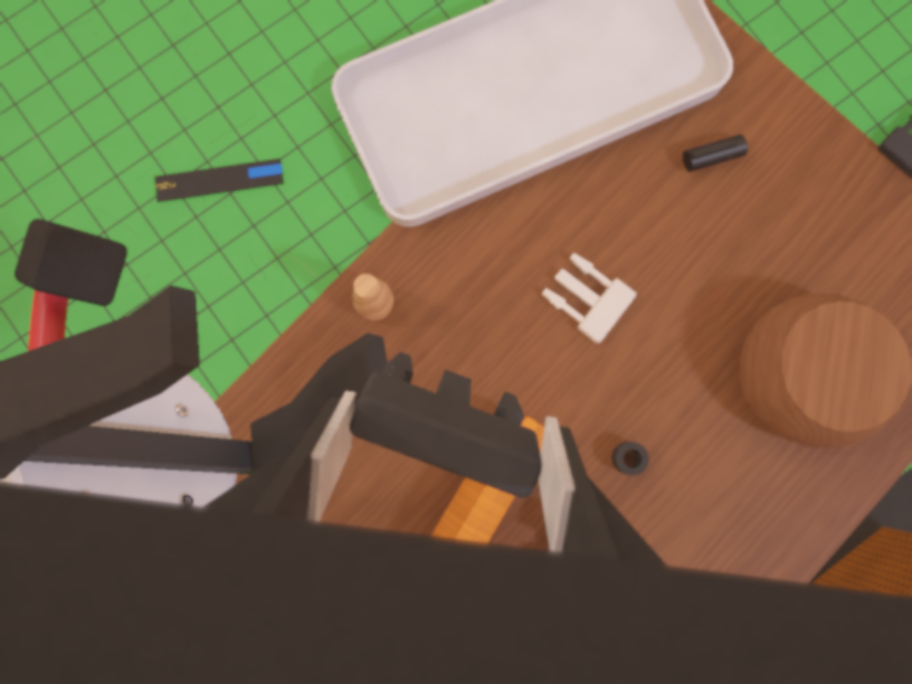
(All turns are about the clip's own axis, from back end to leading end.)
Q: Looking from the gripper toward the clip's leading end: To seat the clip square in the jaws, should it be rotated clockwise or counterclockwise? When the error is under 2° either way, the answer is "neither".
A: Counterclockwise
